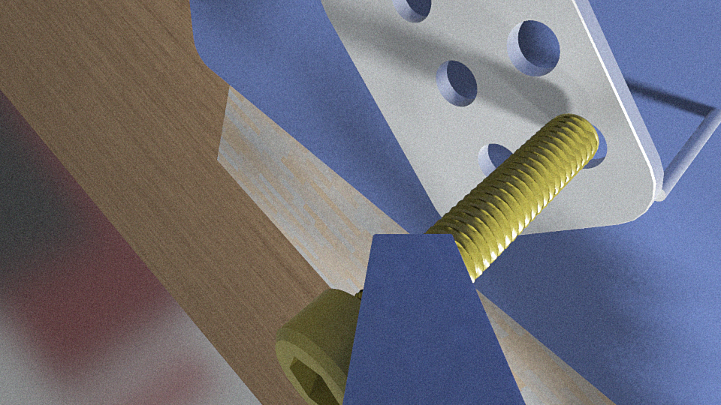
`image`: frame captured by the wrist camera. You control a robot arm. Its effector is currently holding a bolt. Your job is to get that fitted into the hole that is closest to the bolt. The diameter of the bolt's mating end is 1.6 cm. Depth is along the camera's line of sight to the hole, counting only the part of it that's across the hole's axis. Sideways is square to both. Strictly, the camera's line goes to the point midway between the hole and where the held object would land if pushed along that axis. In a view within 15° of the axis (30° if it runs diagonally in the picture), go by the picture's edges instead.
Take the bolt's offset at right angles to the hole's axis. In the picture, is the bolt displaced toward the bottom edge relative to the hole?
No
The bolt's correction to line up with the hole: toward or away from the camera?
Away
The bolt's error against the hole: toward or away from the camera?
Toward
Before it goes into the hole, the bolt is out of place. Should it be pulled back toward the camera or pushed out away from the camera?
Pushed out
